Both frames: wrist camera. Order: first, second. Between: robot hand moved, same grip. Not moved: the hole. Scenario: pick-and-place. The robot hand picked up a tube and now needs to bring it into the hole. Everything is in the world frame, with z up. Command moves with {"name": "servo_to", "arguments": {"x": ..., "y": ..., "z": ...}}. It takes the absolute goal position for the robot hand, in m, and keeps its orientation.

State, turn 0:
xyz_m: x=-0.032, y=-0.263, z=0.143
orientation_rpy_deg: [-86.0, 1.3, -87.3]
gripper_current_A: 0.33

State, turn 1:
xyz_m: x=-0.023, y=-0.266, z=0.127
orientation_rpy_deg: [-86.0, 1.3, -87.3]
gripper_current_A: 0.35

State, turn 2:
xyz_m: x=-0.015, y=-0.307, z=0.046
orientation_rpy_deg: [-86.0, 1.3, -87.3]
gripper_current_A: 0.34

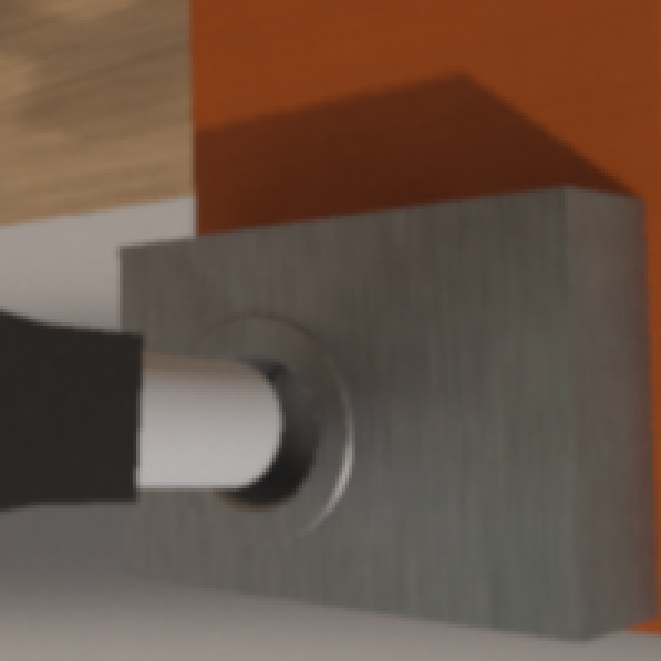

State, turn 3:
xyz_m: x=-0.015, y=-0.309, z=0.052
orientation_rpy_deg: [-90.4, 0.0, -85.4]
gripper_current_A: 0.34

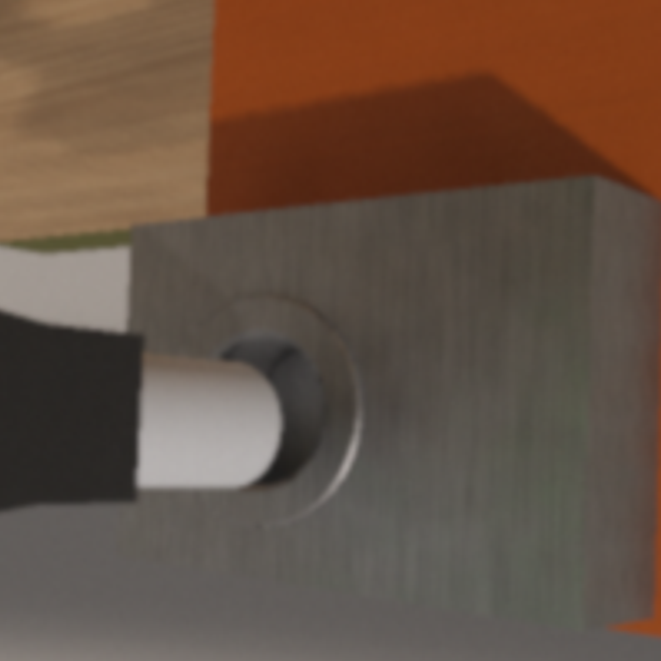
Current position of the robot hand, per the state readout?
x=-0.015, y=-0.309, z=0.052
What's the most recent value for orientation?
[-90.4, 0.0, -85.4]
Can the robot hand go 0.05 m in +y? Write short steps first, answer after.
Now at x=-0.015, y=-0.309, z=0.052
Move by x=0.000, y=0.050, z=0.000
x: -0.015 + 0.000 = -0.015
y: -0.309 + 0.050 = -0.259
z: 0.052 + 0.000 = 0.052
Answer: {"name": "servo_to", "arguments": {"x": -0.015, "y": -0.259, "z": 0.052}}
